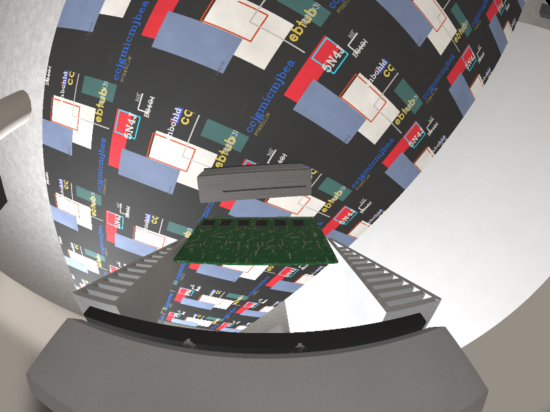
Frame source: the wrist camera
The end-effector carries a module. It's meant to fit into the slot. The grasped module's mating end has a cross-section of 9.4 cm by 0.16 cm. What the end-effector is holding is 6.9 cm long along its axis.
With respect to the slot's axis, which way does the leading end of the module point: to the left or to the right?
Right
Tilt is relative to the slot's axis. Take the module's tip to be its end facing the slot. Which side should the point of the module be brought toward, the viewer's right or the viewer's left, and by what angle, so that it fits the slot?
The viewer's left, 5°
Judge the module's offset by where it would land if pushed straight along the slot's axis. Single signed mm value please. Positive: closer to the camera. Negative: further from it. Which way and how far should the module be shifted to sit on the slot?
6.8
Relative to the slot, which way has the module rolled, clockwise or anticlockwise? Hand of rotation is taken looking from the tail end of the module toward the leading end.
Clockwise
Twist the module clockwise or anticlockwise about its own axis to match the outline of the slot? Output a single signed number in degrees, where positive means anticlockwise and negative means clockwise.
2
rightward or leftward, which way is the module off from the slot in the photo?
leftward
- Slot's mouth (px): [265, 188]
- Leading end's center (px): [258, 217]
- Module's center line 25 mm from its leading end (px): [257, 230]
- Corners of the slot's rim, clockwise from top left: [224, 190], [304, 185], [304, 187], [224, 192]
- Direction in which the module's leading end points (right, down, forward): [-0.02, -0.33, 0.94]
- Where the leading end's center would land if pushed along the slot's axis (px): [255, 196]
